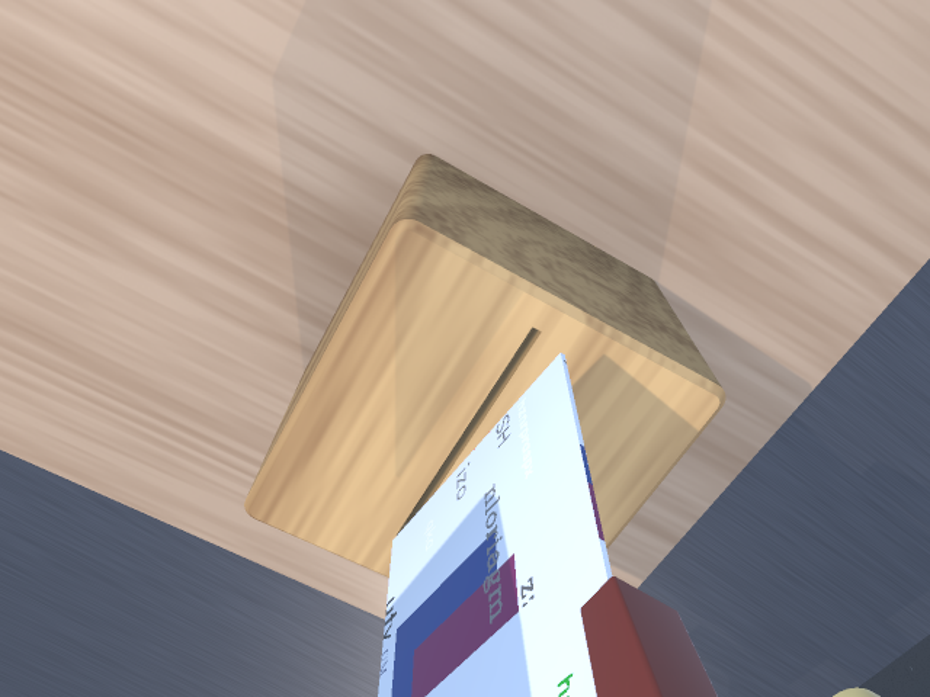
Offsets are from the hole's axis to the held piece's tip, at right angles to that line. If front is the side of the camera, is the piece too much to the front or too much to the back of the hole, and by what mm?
Too much to the front, 3.4 mm.

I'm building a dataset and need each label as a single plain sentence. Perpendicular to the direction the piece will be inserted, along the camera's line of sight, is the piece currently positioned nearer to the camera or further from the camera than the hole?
It is positioned nearer to the camera.

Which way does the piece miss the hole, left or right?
right

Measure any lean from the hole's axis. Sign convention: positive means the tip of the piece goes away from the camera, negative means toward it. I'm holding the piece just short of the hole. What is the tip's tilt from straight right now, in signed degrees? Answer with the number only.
-8

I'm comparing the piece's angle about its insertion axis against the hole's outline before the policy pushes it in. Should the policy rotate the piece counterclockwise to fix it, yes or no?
Yes.
